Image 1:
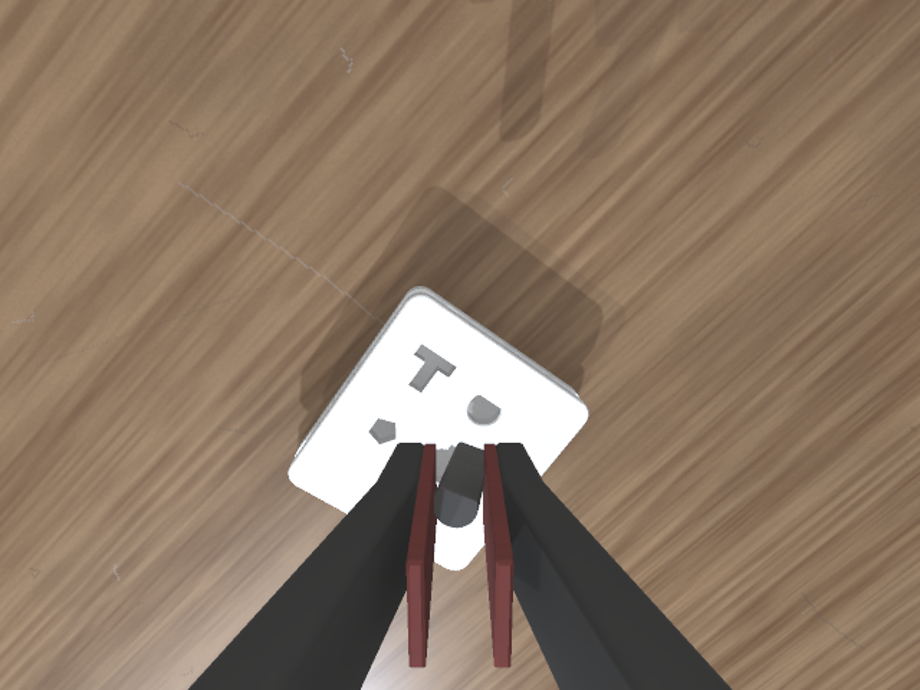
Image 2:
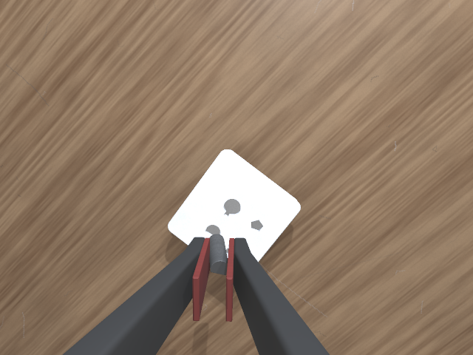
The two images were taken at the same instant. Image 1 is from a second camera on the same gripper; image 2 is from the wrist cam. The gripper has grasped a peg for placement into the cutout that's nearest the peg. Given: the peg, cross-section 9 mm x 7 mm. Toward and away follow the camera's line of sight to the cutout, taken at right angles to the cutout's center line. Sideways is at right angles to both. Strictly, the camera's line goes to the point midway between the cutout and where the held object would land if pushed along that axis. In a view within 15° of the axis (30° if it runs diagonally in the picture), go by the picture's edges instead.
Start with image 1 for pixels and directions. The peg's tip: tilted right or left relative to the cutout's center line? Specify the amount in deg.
right, 10°
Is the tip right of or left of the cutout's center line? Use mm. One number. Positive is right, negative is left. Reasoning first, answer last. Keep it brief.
Tip at (471, 456), cutout at (484, 409)
Gap along the axis ≈ 22.1 mm
Pushed straight in, it lands at (463, 417)
Its miss has a component of 21.9 px left
Scale that way ≈ 3.58 px/mm
Offset = 21.9 / 3.58 = 6.1 mm
Final answer: -6.1
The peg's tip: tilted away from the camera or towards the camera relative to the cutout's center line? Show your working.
Tip at (471, 456)
20 mm back along its center line: (460, 489)
If it were straight, that would be at (481, 504)
The difference has a component of 17.3 px towards the camera
At about 4.27 px/mm, that's 17.3 / 4.27 = 4.1 mm
Its rear end leans asin(4.1 / 20) = 12° that way, so its tip points away from the camera
Final answer: away
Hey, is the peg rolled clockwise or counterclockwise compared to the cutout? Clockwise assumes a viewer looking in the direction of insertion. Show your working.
Across its tip, its midline runs from (454, 449) to (489, 462)
Matched to the cutout, that would run from (457, 444) to (486, 467)
So it's rolled about 18° counterclockwise
Final answer: counterclockwise
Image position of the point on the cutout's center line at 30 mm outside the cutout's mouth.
(500, 463)
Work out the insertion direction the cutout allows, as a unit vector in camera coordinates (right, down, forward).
[-0.08, -0.29, 0.95]
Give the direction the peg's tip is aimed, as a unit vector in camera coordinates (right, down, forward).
[0.14, -0.14, 0.98]
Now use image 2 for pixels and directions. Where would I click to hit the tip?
(216, 240)
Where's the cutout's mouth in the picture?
(212, 232)
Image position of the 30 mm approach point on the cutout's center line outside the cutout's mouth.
(203, 249)
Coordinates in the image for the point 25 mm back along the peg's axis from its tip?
(219, 266)
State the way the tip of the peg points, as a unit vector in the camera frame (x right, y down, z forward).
[-0.13, -0.26, 0.96]
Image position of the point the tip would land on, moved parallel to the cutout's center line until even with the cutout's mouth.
(221, 229)
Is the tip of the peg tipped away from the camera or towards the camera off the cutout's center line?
towards
